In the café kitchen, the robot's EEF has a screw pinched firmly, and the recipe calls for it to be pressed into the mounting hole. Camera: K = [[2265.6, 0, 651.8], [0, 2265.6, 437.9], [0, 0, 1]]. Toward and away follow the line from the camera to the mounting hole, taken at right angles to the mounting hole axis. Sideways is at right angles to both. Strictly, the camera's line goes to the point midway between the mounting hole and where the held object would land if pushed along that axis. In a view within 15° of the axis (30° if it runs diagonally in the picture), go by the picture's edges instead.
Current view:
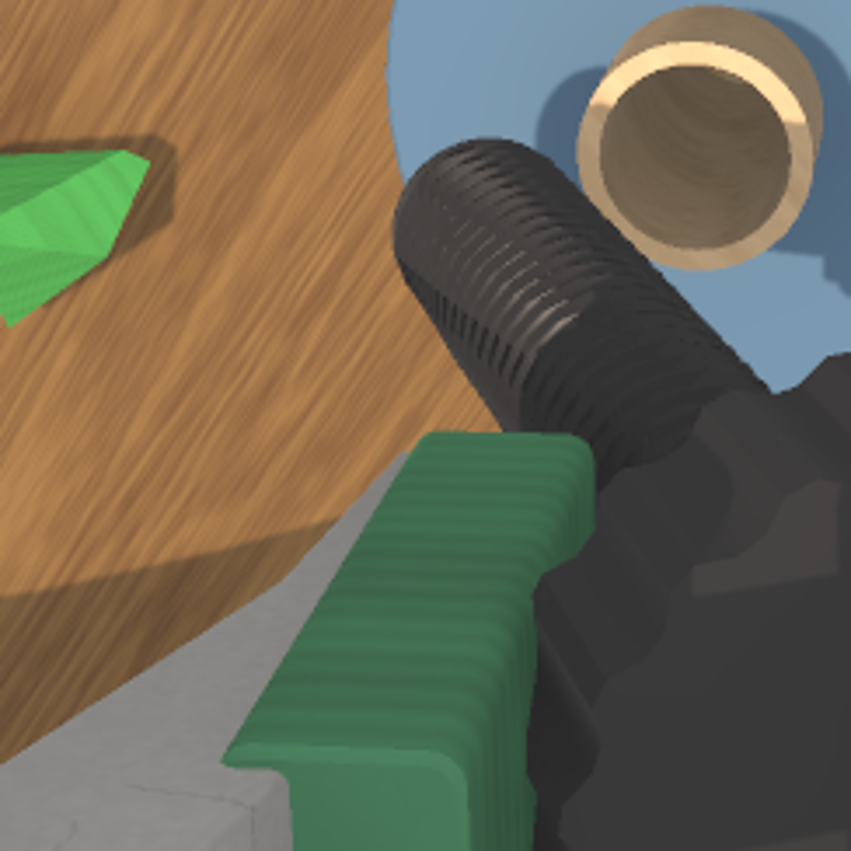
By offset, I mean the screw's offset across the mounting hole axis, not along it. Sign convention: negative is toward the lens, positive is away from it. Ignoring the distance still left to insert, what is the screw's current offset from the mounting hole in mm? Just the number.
9.6
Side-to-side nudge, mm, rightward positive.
13.3 mm
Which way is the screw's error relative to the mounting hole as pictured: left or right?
Left
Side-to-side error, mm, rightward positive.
-13.3 mm
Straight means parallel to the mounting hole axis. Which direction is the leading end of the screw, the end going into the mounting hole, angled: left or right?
left
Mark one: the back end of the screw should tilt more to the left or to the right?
left
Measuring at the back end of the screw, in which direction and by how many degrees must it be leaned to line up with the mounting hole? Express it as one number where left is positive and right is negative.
+24°
